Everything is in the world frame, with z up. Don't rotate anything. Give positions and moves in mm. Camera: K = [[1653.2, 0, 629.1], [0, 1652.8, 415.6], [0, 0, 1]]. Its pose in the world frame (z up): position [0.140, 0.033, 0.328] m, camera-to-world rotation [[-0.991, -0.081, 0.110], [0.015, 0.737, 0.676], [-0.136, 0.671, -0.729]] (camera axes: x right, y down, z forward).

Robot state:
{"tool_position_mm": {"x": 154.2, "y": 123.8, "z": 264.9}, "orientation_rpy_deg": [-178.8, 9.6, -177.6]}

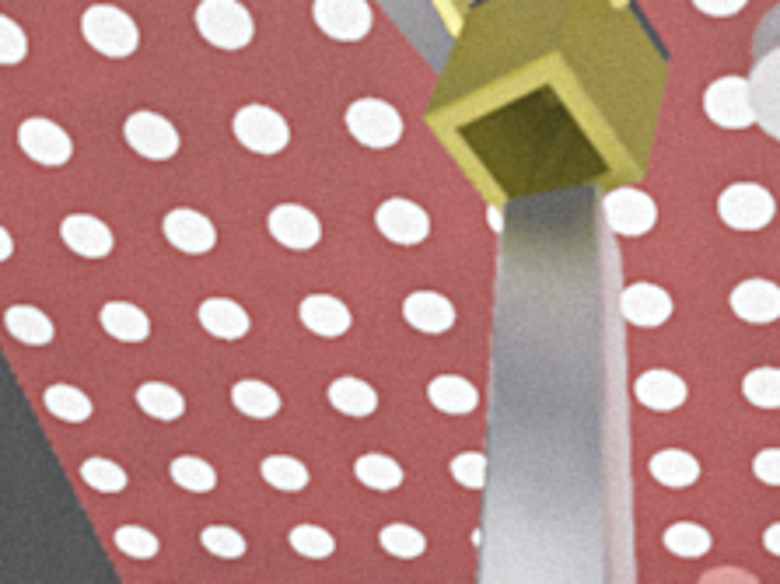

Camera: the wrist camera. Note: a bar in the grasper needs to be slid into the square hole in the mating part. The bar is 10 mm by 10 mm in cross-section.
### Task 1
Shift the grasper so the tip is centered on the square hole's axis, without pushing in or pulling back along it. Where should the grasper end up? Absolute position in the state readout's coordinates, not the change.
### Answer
{"x": 157.2, "y": 116.3, "z": 264.9}
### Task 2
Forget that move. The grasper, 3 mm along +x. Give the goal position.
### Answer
{"x": 157.2, "y": 123.8, "z": 264.9}
